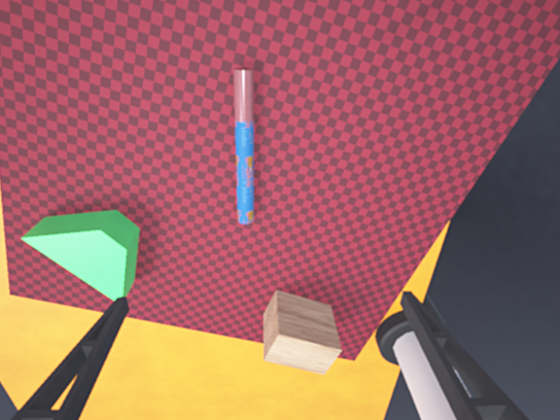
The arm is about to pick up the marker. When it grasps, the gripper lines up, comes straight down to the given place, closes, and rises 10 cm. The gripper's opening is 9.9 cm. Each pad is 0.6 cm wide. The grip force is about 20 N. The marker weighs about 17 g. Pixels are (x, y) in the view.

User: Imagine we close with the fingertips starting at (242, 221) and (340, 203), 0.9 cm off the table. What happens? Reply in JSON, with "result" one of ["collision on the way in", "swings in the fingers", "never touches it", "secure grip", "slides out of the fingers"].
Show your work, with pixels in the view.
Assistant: Way in: a finger hits the marker at (241, 223).
Answer: {"result": "collision on the way in"}
